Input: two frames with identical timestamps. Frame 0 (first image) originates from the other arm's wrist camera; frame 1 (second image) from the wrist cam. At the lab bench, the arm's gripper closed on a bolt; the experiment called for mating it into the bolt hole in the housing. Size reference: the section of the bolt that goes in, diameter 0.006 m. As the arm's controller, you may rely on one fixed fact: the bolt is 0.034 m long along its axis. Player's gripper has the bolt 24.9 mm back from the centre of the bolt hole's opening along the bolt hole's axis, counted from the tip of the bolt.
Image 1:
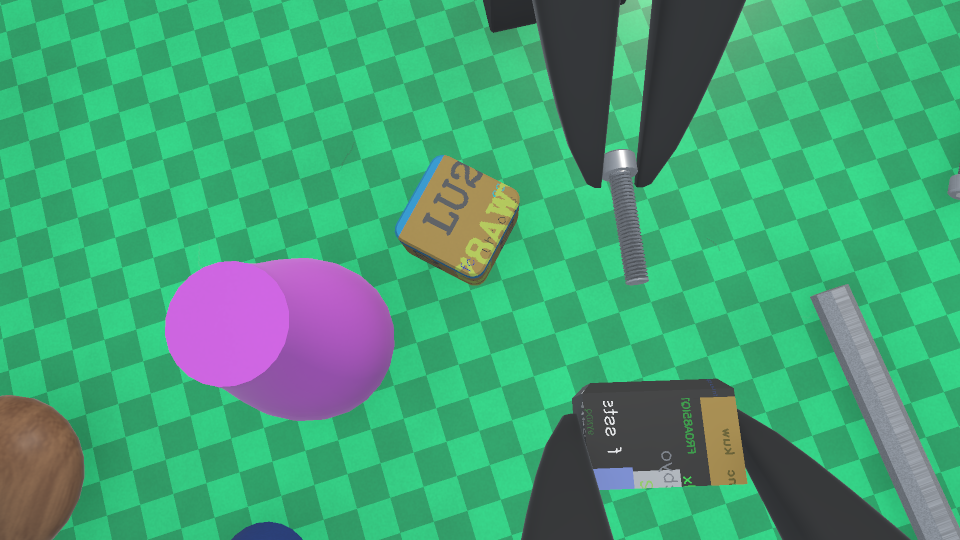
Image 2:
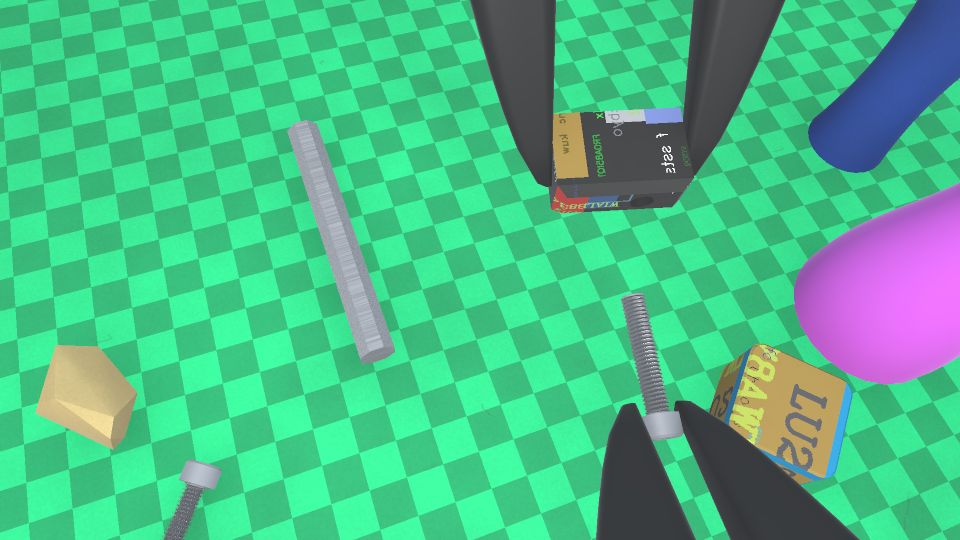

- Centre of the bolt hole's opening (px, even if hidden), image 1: (625, 383)
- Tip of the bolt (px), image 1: (637, 282)
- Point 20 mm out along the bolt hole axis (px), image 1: (617, 301)
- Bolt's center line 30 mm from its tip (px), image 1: (619, 171)
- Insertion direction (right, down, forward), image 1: [0.04, 0.96, -0.27]
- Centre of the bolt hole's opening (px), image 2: (641, 201)
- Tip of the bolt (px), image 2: (632, 296)
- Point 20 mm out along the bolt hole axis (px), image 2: (653, 275)
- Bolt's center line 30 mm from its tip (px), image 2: (659, 419)
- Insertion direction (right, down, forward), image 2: [-0.07, -0.94, 0.33]
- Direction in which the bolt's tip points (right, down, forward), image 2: [-0.13, -0.93, 0.34]
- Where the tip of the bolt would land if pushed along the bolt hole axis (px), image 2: (618, 205)
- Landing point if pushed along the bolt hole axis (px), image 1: (648, 383)
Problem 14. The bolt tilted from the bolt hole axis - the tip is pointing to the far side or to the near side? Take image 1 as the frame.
Far side
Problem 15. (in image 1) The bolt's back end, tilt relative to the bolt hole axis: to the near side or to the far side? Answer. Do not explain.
Near side
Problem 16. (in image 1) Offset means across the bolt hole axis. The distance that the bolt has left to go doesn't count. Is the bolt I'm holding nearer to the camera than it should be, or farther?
It's farther than it should be.
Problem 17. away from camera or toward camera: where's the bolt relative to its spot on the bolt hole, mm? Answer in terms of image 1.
away from camera, 2.7 mm
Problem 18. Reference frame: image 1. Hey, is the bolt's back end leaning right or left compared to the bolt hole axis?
Left
